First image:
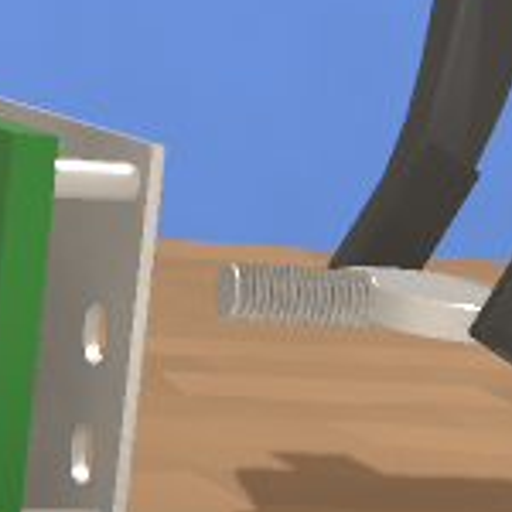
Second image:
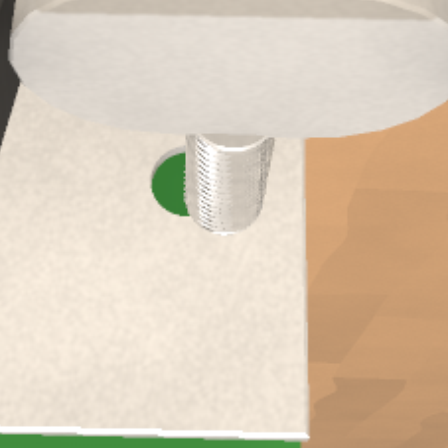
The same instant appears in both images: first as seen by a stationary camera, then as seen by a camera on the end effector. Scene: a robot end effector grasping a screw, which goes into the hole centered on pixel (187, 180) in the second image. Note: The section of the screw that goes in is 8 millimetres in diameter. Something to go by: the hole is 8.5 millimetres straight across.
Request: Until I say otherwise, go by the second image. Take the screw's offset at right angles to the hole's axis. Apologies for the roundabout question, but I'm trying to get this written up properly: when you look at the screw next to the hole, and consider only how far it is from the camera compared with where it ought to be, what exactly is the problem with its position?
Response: It's too close to the camera
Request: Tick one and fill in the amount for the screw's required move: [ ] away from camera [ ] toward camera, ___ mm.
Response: Away from camera, 7.4 mm
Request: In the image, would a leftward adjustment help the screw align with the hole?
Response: Yes
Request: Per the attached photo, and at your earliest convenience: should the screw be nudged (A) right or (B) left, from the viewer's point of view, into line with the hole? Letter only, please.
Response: B
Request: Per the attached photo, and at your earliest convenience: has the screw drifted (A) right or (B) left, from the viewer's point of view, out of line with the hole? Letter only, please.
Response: A
